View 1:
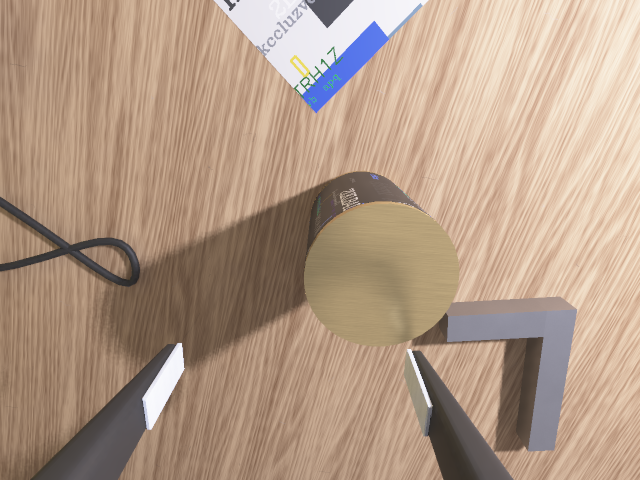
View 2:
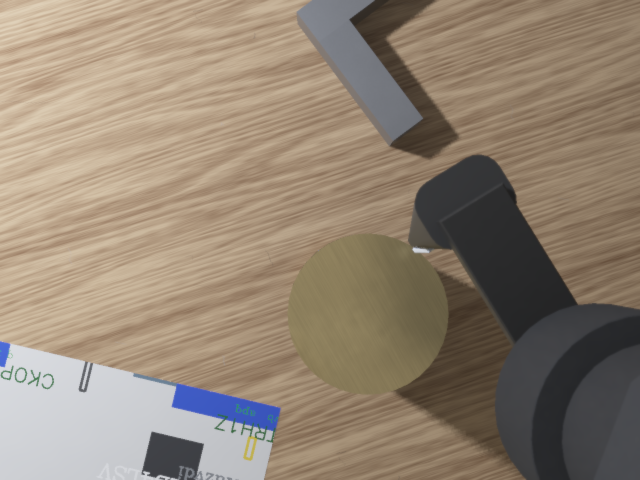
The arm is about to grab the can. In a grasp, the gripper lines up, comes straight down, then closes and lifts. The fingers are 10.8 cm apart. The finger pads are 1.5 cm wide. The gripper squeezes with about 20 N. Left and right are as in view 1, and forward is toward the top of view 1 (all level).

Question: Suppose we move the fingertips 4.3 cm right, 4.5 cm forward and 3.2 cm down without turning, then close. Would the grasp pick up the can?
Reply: Yes
